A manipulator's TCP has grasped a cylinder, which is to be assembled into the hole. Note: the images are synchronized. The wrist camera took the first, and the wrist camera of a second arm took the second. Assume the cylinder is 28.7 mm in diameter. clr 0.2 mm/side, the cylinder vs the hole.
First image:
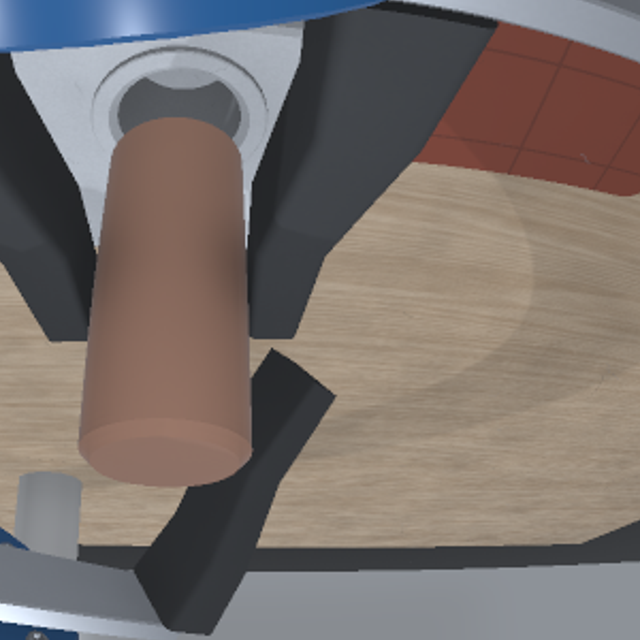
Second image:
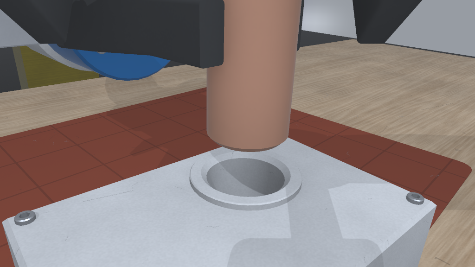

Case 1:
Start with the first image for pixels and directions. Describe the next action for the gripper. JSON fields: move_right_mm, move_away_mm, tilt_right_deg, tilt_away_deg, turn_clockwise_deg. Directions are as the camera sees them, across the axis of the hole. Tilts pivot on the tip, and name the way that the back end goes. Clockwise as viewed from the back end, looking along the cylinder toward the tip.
{"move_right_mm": 0.0, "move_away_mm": 0.1, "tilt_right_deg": 0, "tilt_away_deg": 0, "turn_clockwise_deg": 0}
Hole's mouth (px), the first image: [178, 122]
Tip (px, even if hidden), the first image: [176, 160]
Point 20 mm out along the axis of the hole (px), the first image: [175, 178]
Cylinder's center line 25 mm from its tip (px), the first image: [172, 243]
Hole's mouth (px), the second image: [245, 171]
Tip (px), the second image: [247, 136]
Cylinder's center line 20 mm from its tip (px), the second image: [249, 81]
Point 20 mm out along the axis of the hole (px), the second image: [248, 121]
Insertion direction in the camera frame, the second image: [-0.03, 0.91, 0.40]
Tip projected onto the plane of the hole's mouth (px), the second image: [245, 171]
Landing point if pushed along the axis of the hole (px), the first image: [178, 122]
